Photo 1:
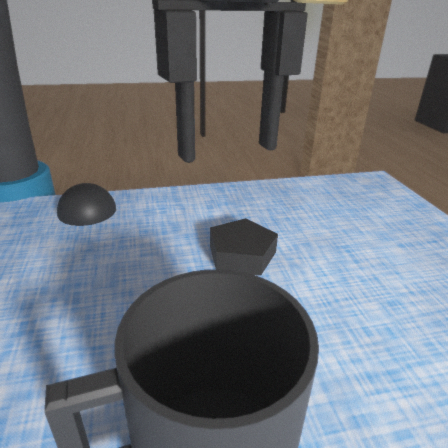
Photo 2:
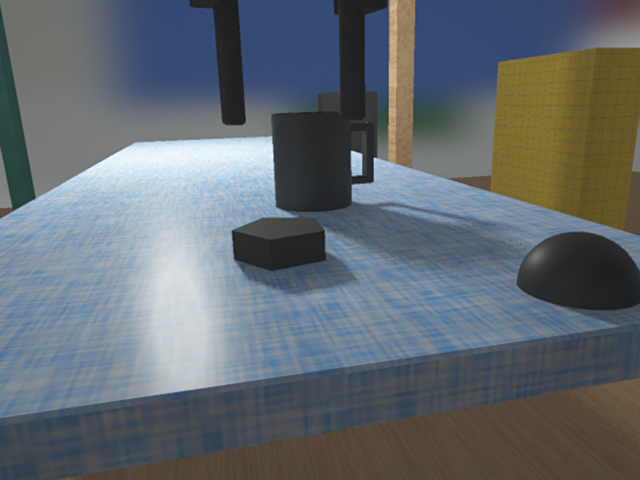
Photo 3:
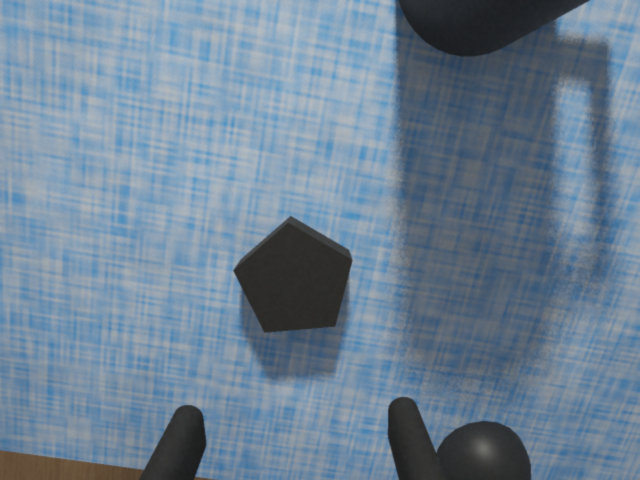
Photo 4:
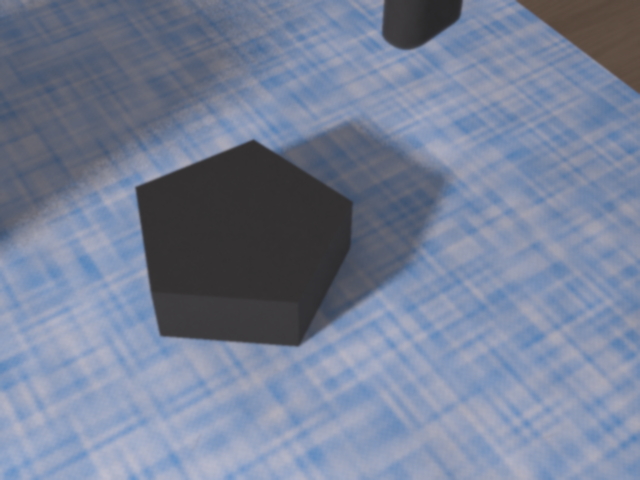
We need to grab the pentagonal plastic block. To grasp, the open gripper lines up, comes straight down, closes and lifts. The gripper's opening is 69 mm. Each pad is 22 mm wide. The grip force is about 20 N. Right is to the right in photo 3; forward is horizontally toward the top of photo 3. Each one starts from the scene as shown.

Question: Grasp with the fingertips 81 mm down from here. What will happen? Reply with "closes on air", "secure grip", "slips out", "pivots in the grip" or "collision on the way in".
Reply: secure grip

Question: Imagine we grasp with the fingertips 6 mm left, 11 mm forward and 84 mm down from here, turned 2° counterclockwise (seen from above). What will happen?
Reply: It's held firmly, and lifts cleanly.

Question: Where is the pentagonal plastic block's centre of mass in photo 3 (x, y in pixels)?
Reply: (295, 277)

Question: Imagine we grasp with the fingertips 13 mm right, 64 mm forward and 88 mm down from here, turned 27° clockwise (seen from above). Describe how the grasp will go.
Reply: A finger catches its edge, and pushes it aside.

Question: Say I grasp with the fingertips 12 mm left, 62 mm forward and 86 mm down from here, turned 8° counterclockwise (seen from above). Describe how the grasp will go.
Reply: It slips out as the fingers close.

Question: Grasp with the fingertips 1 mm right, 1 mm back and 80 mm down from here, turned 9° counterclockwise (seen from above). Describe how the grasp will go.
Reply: It's held firmly, and lifts cleanly.

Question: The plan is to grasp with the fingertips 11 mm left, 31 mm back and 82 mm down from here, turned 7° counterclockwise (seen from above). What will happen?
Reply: The fingers miss it, and close on air.

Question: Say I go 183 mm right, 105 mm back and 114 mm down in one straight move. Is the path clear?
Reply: No.

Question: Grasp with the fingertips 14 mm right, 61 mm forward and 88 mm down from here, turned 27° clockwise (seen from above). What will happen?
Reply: A finger catches its edge, and pushes it aside.

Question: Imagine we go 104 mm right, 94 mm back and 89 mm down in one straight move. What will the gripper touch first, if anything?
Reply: The dome
